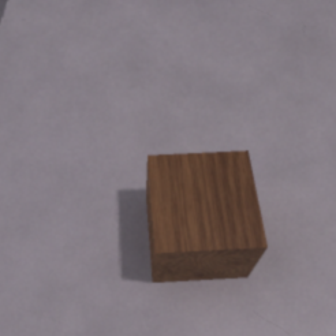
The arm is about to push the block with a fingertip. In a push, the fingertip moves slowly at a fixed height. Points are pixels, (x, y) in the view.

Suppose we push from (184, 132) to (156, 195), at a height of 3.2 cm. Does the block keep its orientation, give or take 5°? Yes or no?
No
